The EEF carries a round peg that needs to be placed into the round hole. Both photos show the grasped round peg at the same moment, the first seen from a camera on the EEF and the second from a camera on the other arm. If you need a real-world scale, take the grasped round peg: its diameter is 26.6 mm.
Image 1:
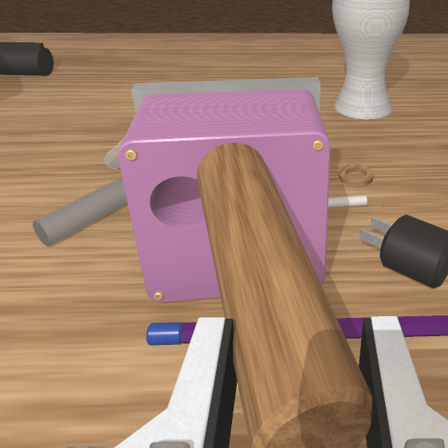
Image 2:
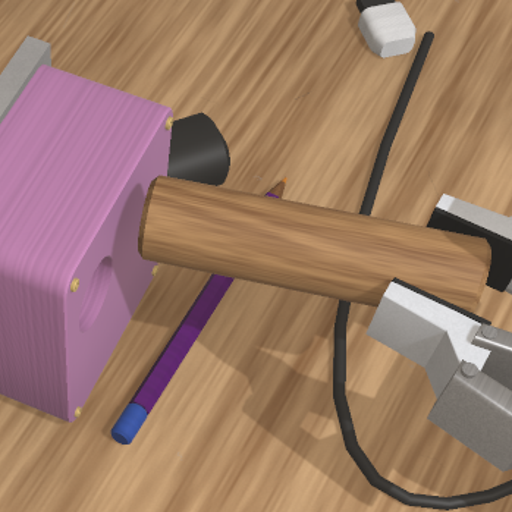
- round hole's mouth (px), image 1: [183, 203]
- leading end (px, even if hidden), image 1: [230, 170]
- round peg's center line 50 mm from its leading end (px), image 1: [257, 253]
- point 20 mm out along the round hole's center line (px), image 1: [177, 234]
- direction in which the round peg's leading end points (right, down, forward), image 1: [-0.31, -0.45, 0.84]
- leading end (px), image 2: [145, 216]
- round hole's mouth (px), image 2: [95, 294]
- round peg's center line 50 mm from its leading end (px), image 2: [297, 246]
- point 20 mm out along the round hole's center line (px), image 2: [150, 315]
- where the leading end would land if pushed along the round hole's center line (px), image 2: [123, 208]
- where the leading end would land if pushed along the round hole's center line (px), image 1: [231, 160]
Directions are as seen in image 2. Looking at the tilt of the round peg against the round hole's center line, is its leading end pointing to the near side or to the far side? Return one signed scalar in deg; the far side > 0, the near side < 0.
-6
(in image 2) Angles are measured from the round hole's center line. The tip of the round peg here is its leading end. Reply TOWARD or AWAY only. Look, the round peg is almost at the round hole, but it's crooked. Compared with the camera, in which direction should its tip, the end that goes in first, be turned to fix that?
AWAY
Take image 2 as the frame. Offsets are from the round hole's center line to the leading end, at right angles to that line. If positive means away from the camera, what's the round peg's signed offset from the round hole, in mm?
-3 mm
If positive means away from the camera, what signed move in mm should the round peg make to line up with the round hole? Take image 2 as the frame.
+3 mm
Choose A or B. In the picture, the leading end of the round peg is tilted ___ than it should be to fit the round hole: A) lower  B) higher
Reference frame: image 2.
A
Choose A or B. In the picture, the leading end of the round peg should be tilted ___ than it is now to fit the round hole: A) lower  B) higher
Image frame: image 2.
B
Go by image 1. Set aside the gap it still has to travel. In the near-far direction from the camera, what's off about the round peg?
It's too near the camera.
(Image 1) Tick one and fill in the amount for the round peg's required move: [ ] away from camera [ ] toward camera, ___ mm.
Away from camera, 23 mm
